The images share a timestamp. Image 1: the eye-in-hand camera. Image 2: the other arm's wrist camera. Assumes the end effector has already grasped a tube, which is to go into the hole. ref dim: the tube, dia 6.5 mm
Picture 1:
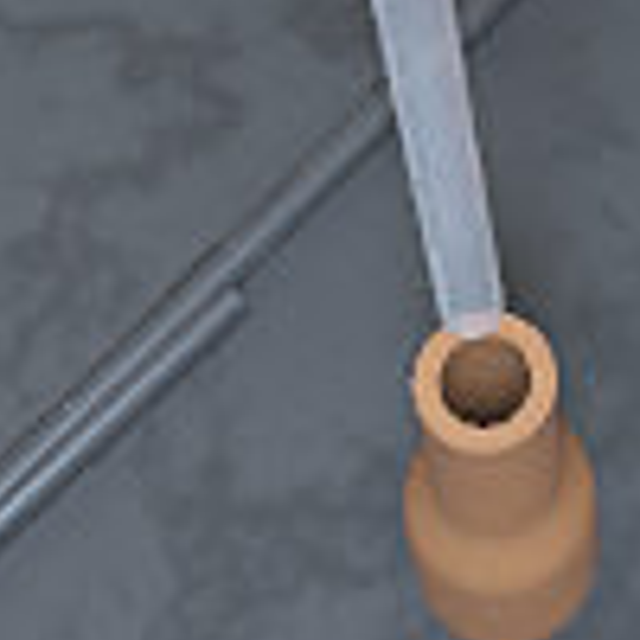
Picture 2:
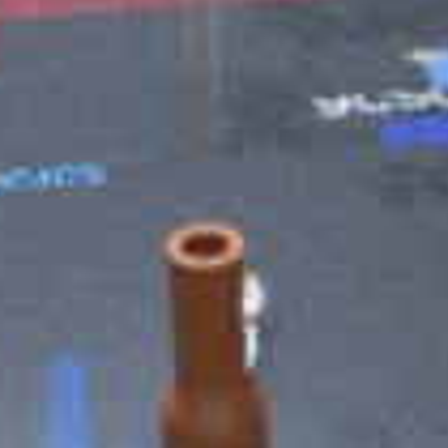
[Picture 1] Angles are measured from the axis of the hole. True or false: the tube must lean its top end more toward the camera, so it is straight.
True
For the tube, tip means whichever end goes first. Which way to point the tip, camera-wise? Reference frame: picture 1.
Away from the camera.
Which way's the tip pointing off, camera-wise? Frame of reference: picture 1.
Toward the camera.
